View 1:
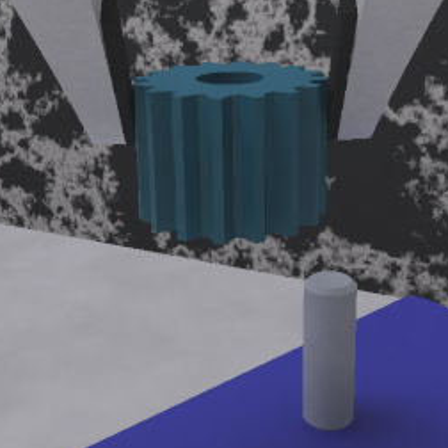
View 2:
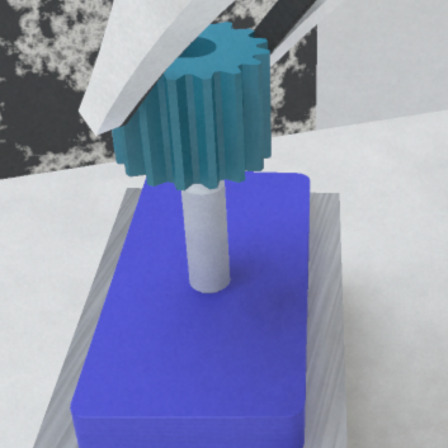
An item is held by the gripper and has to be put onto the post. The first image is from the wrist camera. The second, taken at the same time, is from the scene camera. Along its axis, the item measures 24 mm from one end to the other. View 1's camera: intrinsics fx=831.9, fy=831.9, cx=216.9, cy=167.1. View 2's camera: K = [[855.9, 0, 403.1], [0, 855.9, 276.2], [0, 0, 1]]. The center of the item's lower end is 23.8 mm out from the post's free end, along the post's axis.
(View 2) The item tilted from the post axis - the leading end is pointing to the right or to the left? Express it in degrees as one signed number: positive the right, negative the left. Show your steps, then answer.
Leading end at [194, 152]
20 mm back along its center line: [188, 64]
If it were straight, that would be at [188, 64]
The difference has a component of 0.2 px to the right
At about 5.05 px/mm, that's 0.2 / 5.05 = 0.0 mm
Its rear end leans asin(0.0 / 20) = 0° that way
So: 0
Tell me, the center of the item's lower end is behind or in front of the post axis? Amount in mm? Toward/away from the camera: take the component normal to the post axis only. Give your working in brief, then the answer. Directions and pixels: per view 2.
View 2: leading end at [194, 152], post at [202, 179]
View 1: leading end at [232, 209], post at [330, 279]
Let g be the gap along the axis, d the offset away from view 2's camera, and s the offset to the right in view 2
s ≈ -1.3 mm
In view 2 it looks 6.0 mm out along the axis: 0.87 g + 0.5 d = 6.0
In view 1 it looks -17.5 mm across the axis (right is positive): 0.56 d + 0.83 s = -17.5
Solving: g = 23.7 mm, d = -29.3 mm
So: In front, 29.3 mm
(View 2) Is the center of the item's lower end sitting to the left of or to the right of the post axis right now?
Left
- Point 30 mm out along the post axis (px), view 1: [332, 142]
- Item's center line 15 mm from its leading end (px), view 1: [230, 127]
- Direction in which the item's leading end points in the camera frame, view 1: [0.02, 0.96, 0.29]
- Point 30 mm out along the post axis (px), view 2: [194, 70]
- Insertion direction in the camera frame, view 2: [-0.07, 0.81, 0.59]
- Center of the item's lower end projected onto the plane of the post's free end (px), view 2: [201, 242]
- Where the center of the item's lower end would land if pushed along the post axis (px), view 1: [234, 329]
